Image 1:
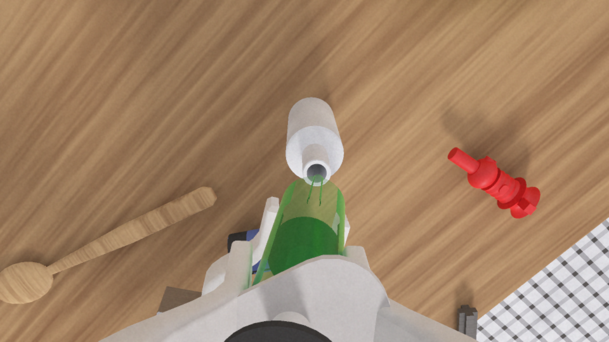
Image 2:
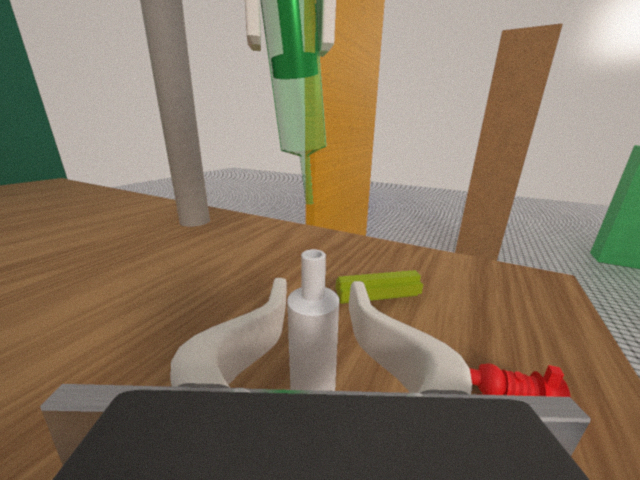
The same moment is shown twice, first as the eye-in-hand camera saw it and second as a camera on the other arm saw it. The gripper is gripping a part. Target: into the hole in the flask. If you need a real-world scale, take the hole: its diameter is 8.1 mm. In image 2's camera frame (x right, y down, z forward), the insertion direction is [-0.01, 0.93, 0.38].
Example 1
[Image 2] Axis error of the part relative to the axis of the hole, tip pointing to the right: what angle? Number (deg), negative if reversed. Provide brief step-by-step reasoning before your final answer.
Tip at (309, 203)
50 mm back along its center line: (296, 79)
If it were straight, that would be at (309, 79)
The difference has a component of 12.9 px to the left
At about 2.56 px/mm, that's 12.9 / 2.56 = 5.0 mm
Its tail end leans asin(5.0 / 50) = 6° that way, so its tip points to the right
Answer: 6
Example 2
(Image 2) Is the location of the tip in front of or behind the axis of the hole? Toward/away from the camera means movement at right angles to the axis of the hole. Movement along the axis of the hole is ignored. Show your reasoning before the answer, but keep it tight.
Image 2: tip at (309, 203), hole at (313, 254)
Image 1: tip at (318, 179), hole at (316, 173)
Let g be the gap along the axis, d the offset away from image 2's camera, and s the offset to the right in image 2
s ≈ -1.9 mm
In image 2 it looks 23.2 mm out along the axis: 0.91 g + 0.42 d = 23.2
In image 1 it looks 2.1 mm out along the axis: 0.35 g - 0.88 d + 0.32 s = 2.1
Solving: g = 22.7 mm, d = 6.0 mm
Answer: Behind
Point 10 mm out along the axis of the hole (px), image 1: (317, 182)
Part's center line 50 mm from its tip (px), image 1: (306, 245)
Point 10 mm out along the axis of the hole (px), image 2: (313, 234)
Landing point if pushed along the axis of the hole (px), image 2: (309, 249)
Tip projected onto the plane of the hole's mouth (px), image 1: (315, 158)
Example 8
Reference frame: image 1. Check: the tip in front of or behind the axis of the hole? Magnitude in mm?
In front, 6.2 mm
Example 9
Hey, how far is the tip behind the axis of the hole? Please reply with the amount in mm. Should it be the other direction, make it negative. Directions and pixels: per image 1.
-6.2
